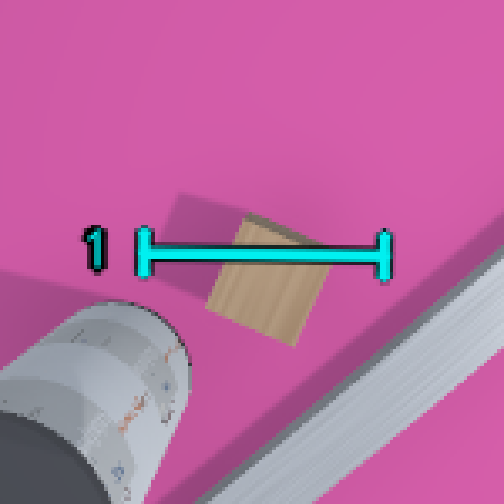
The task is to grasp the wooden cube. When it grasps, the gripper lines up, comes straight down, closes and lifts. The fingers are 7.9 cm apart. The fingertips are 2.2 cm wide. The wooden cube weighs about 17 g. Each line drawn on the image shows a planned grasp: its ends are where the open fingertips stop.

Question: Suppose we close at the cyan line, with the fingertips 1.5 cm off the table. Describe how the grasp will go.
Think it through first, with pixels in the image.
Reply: Open fingertips: [144, 252] and [384, 256]
Way in: clear.
The fingers overlap it by 1.5 cm from their tips.
Width at the pads: 3.4 cm
Once gripped, the pads press on it about 10° from head-on.
Weight: about 17 g
Center of mass: [271, 276], 0.8 cm horizontally from the middle of where it's gripped
The pads can hold that.
Answer: It's held firmly, and lifts cleanly.
